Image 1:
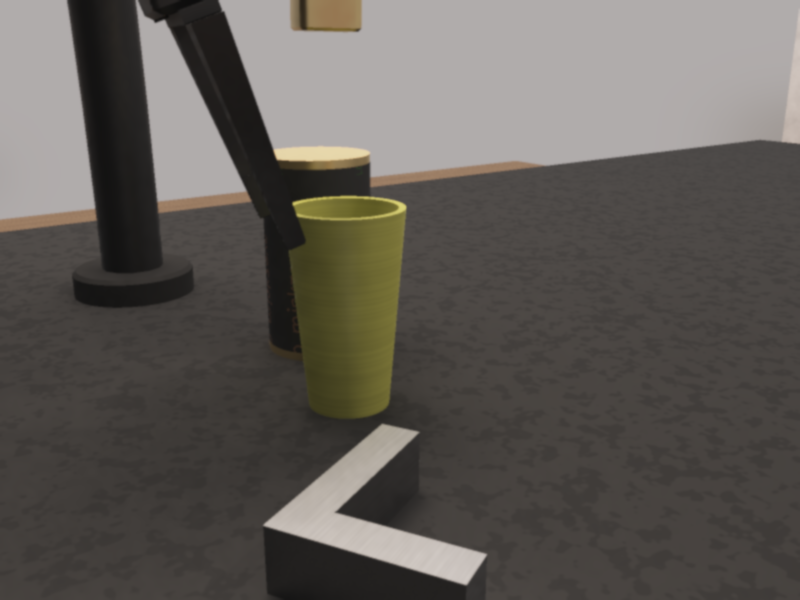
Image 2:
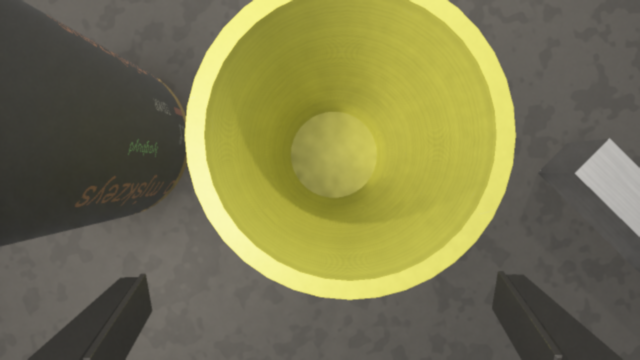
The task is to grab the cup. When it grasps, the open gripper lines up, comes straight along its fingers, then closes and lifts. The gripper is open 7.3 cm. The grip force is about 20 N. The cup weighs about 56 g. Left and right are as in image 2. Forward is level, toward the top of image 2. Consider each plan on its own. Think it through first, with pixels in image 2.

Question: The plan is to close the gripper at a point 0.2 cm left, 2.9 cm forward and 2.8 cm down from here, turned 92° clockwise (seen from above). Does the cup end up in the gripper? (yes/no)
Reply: Open fingertips: [308, 289] and [317, 23]
Their height above the table: 6.8 cm
Way in: clear.
The fingers overlap it by 4.2 cm from their tips.
Width at the pads: 5.4 cm
Once gripped, the pads press on it about 15° from head-on.
Weight: about 56 g
Center of mass: [338, 149]
The pads can hold that.
Answer: yes

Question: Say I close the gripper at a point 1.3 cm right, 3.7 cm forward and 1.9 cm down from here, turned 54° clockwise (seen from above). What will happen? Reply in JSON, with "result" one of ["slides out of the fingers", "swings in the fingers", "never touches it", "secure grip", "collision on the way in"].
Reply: Open fingertips: [286, 6] and [455, 240]
Their height above the table: 7.8 cm
Way in: clear.
The fingers overlap it by 3.2 cm from their tips.
Width at the pads: 6.0 cm
Once gripped, the pads press on it about 5° from head-on.
Weight: about 56 g
Center of mass: [338, 149]
The pads can hold that.
Answer: {"result": "secure grip"}
